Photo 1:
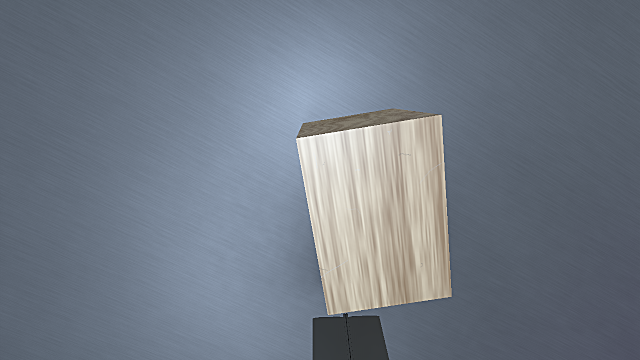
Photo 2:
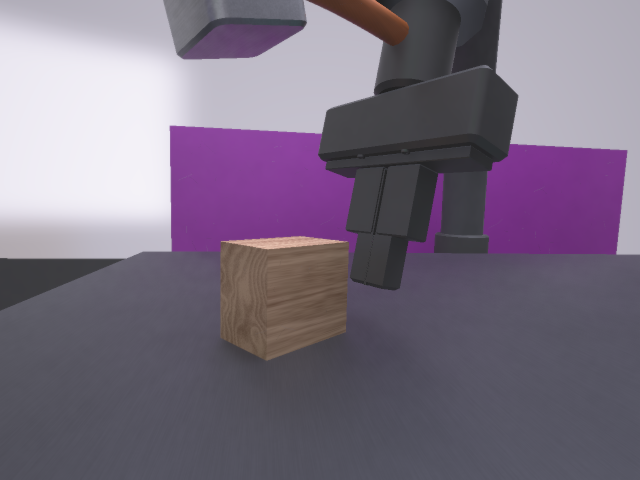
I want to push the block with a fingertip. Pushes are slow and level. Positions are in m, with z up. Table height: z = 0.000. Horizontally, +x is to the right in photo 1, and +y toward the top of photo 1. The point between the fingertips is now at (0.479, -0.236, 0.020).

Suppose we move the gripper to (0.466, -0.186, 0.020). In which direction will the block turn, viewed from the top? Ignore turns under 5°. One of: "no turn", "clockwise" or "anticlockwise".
clockwise

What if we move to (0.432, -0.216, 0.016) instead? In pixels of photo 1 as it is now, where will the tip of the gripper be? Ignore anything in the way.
(230, 280)
